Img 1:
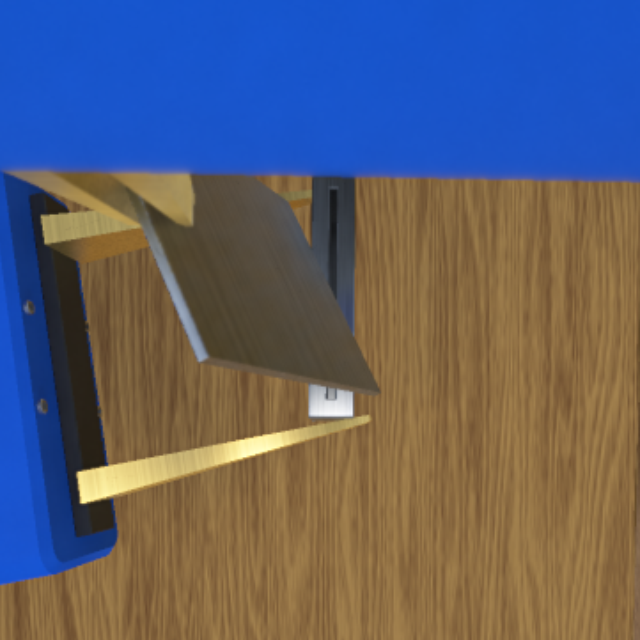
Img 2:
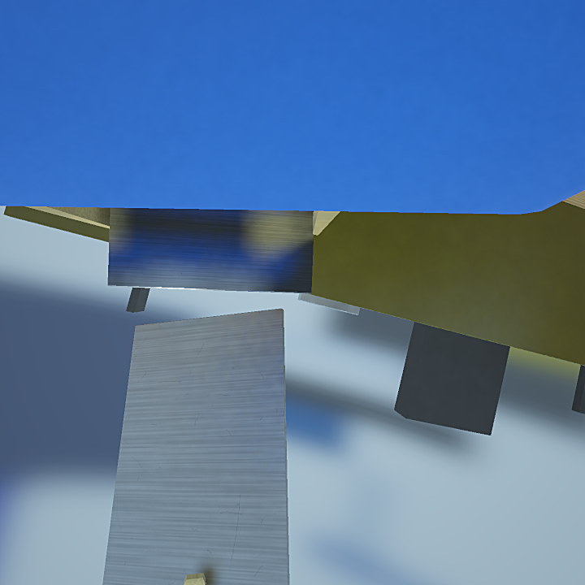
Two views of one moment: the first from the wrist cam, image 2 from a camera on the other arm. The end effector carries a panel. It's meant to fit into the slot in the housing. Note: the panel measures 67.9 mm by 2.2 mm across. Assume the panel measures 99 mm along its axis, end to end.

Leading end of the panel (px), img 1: [330, 295]
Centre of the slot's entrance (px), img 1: [332, 291]
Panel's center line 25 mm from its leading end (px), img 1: [297, 278]
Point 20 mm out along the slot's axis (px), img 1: [332, 278]
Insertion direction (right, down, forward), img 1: [-0.03, 0.13, 0.99]
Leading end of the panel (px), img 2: [206, 317]
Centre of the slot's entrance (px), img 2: [216, 290]
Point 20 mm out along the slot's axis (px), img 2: [214, 337]
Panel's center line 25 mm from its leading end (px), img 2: [202, 378]
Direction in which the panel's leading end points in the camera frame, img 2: [-0.04, -0.94, 0.34]
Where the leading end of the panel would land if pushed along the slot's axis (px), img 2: [207, 289]
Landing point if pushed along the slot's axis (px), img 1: [330, 302]
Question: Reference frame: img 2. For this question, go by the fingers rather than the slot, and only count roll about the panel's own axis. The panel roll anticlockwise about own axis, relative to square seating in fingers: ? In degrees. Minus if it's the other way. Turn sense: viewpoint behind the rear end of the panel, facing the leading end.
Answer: 27
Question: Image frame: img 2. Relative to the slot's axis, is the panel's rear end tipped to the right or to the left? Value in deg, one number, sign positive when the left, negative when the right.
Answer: 1
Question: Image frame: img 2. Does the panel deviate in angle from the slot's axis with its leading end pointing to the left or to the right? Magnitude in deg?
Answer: Right, 1 degree
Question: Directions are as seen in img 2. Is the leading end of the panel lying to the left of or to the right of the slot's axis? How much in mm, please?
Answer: Left, 3.6 mm
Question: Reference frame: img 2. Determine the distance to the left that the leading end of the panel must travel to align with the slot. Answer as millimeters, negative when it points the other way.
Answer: -3.6
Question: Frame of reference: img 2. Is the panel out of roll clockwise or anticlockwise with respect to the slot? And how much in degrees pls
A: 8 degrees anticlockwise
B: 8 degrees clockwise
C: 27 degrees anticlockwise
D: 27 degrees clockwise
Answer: C
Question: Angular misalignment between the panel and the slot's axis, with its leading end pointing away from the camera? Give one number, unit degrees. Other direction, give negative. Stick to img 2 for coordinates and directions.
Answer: 21
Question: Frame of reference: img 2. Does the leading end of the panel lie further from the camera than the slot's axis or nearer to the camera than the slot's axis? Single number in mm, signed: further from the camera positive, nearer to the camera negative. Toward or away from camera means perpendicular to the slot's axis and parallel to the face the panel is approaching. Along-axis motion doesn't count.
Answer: -0.4
